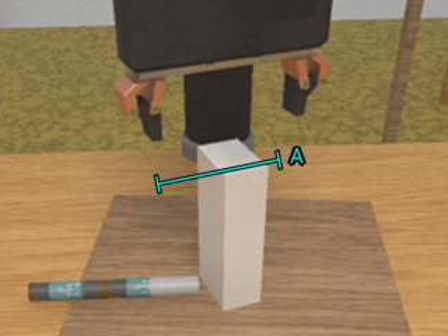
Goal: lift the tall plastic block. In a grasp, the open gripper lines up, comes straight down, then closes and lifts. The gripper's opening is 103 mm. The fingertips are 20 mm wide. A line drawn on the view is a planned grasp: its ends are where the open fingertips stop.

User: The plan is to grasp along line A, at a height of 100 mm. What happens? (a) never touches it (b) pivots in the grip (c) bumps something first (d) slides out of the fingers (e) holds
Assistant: e
